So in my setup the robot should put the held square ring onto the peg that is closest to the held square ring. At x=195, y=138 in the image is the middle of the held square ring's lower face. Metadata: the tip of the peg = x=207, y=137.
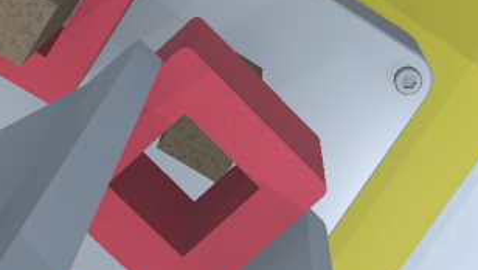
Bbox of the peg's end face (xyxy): [156, 88, 257, 184]
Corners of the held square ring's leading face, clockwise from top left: x=65, y=135, x=197, y=12, x=323, y=141, x=193, y=258
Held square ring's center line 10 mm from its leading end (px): x=189, y=161
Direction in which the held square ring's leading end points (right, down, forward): [-0.04, -0.19, 0.98]
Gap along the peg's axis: 0.10 cm
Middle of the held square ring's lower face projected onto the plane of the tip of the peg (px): x=196, y=136
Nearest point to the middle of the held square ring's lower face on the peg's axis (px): x=206, y=139
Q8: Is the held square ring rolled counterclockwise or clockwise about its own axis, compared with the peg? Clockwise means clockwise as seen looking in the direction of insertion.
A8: Clockwise
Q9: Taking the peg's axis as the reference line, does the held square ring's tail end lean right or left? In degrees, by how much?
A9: 0 degrees
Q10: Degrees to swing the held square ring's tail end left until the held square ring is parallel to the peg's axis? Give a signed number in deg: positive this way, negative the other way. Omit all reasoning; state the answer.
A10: 0
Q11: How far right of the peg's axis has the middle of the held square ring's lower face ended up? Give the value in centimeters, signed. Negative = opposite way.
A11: -0.17
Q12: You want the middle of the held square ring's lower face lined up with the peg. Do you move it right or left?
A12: Right
